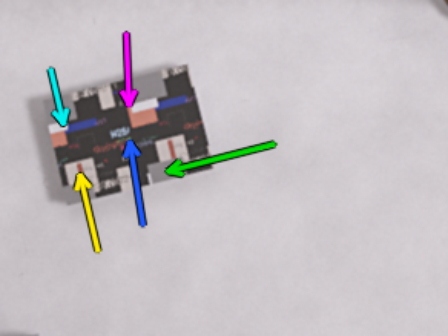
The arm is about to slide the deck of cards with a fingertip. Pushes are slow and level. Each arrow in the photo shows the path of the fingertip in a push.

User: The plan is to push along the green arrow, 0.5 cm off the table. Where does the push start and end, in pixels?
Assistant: From [273, 144] to [168, 171]

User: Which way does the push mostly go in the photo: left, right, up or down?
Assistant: left

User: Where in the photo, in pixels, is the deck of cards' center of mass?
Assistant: [129, 134]

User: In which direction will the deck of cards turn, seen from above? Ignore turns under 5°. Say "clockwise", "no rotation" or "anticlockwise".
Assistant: clockwise
